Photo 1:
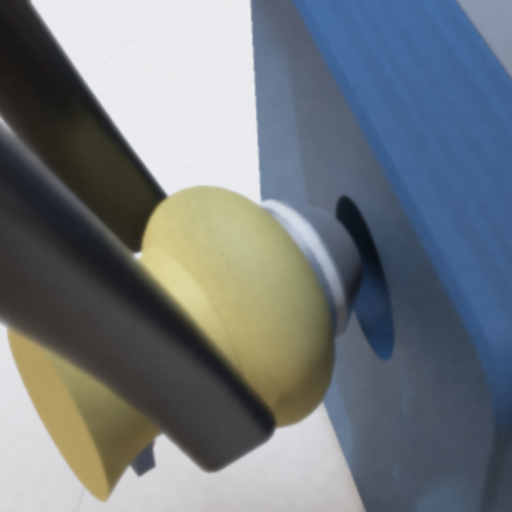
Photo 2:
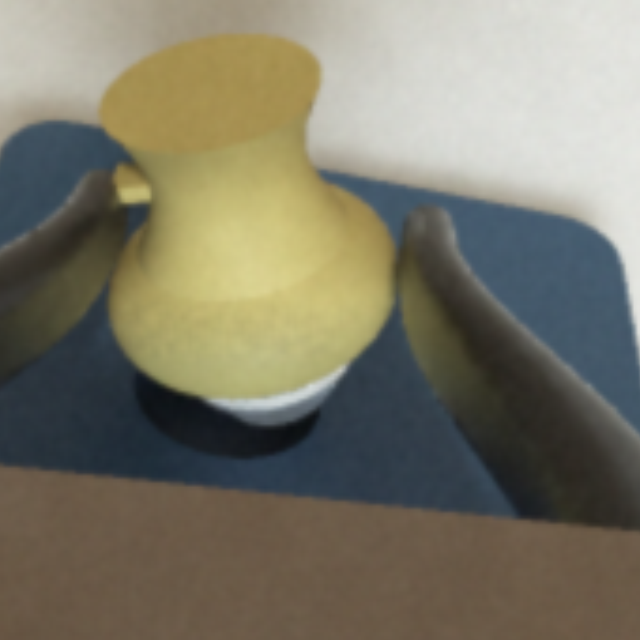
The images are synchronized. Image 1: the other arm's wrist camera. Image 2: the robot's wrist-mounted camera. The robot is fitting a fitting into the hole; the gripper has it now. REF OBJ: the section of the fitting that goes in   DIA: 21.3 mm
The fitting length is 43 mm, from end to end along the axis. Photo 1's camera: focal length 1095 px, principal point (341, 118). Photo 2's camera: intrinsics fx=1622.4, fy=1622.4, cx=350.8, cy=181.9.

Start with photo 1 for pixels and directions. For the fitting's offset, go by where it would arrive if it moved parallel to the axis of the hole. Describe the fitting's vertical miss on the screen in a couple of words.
Too far up
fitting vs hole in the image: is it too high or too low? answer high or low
high
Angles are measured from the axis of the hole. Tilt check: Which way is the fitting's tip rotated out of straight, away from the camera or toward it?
The tip is rotated 14° away from the camera.
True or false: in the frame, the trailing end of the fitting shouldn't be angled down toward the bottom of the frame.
True
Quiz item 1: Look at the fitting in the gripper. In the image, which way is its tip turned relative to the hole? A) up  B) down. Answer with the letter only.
A
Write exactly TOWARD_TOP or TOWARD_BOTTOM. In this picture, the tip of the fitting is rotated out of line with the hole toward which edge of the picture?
TOWARD_TOP
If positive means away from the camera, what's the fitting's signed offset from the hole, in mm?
+3 mm
